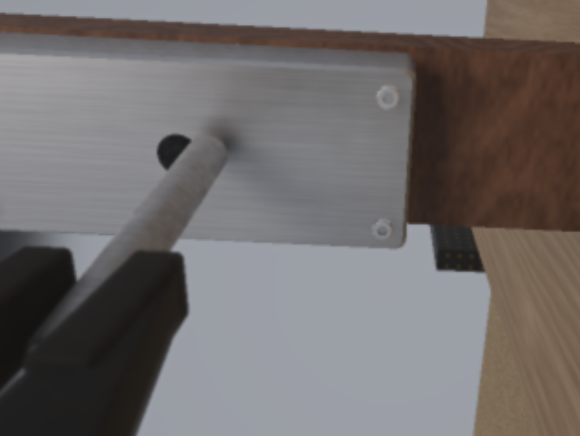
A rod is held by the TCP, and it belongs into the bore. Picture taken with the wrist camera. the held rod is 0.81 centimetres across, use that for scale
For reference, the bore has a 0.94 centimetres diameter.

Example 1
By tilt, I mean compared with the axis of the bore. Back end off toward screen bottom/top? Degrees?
Toward screen bottom, 3°
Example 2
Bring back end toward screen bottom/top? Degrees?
Toward screen top, 3°
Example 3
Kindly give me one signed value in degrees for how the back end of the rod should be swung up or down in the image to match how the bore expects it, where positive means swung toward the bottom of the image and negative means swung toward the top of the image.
-3°
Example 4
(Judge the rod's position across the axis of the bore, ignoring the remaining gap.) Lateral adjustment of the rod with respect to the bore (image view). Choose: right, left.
Left
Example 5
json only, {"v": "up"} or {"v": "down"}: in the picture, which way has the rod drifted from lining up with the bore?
{"v": "up"}
